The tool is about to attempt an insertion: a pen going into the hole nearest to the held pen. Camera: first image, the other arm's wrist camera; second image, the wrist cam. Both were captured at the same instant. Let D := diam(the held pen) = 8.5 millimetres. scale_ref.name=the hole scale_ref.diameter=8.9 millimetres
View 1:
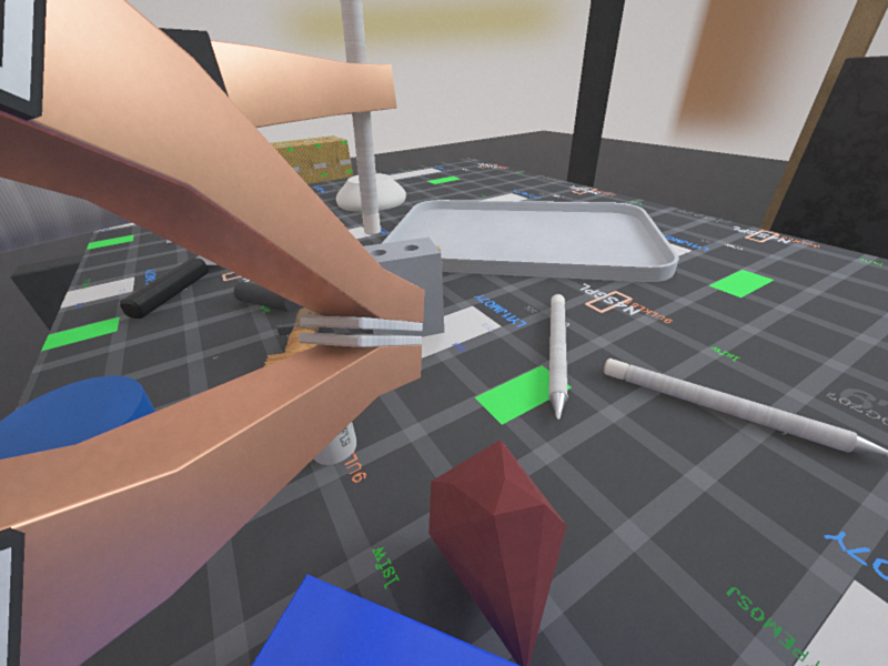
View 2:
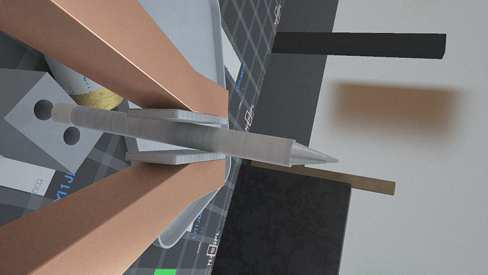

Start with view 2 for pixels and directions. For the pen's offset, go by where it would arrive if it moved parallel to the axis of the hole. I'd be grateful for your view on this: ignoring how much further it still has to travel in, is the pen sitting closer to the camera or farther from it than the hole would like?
closer
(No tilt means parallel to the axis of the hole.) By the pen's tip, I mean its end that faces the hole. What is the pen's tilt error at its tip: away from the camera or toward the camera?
The tip is off by 3° toward the camera.
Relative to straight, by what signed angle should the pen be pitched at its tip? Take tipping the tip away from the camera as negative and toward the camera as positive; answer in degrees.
-3°
